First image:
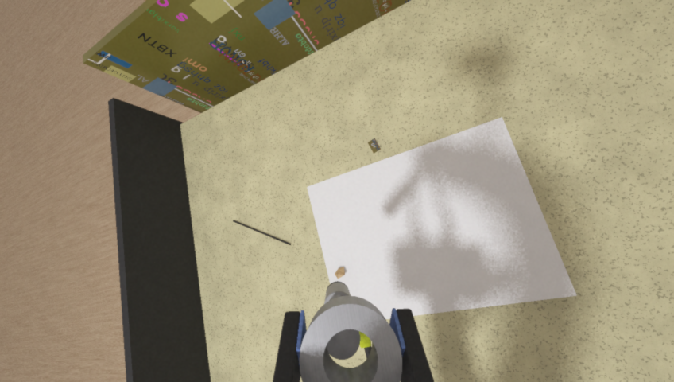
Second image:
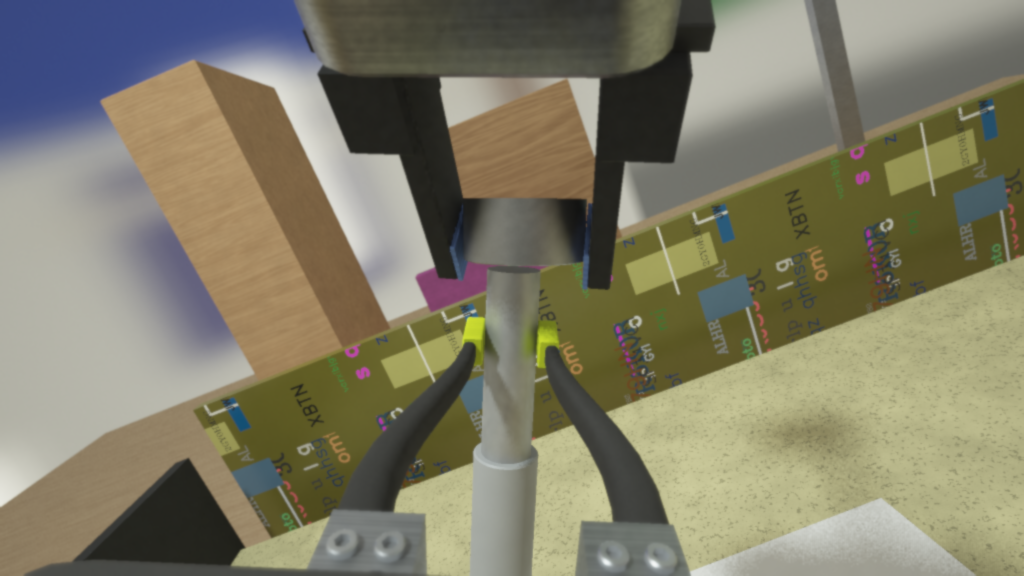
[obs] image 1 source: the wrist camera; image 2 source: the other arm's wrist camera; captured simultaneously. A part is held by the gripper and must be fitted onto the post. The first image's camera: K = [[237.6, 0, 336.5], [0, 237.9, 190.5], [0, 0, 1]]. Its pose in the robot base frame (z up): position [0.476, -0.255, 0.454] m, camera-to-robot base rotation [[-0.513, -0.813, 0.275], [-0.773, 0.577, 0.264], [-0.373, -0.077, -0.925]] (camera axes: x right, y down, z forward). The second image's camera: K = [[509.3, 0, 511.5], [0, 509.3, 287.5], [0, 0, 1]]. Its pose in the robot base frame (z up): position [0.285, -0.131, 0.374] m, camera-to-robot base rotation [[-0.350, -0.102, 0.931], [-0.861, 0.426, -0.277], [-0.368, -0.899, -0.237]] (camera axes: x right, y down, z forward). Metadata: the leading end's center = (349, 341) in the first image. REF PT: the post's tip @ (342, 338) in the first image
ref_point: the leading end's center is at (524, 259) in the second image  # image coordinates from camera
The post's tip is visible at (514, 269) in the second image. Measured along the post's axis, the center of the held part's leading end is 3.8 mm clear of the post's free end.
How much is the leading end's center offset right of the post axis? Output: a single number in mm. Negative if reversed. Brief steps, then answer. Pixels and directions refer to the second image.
Leading end at (524, 259), post at (514, 269)
Gap along the axis ≈ 3.8 mm
Pushed straight on, it lands at (523, 270)
Its miss has a component of 9.6 px right
Scale that way ≈ 2.92 px/mm
Offset = 9.6 / 2.92 = 3.3 mm
Final answer: +3.3
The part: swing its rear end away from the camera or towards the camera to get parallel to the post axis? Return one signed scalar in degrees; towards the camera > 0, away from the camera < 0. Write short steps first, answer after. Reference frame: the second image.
If it were straight, the part would be seen about 83° from end-on
It's seen about 84° from end-on
Its rear end leans 84 - 83 = 1° away from the camera, so its leading end points towards the camera
Final answer: +1
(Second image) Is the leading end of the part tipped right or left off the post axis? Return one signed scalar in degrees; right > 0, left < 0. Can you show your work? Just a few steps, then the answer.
Leading end at (524, 259)
20 mm back along its center line: (524, 199)
If it were straight, that would be at (526, 199)
The difference has a component of 2.1 px left
At about 2.99 px/mm, that's 2.1 / 2.99 = 0.7 mm
Its rear end leans asin(0.7 / 20) = 2° that way, so its leading end points right
Final answer: +2
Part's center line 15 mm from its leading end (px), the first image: (350, 354)
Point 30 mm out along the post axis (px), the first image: (344, 367)
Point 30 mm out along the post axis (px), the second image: (517, 180)
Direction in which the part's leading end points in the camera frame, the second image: [-0.01, 0.99, 0.16]
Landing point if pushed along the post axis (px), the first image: (348, 338)
